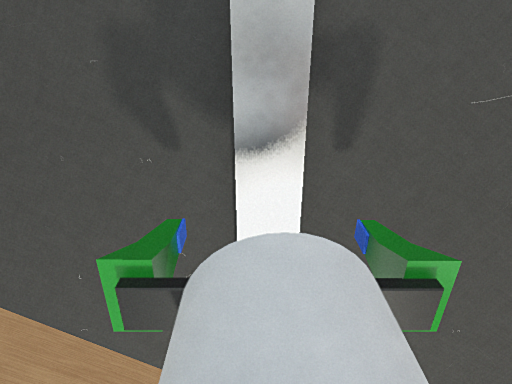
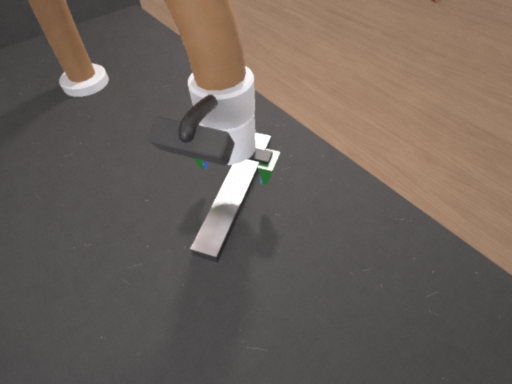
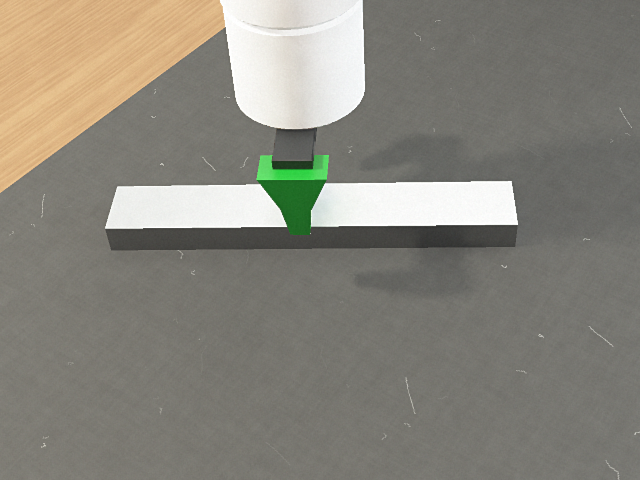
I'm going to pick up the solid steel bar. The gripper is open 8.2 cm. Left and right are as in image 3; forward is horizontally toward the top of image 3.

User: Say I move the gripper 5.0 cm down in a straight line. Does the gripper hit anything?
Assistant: Yes
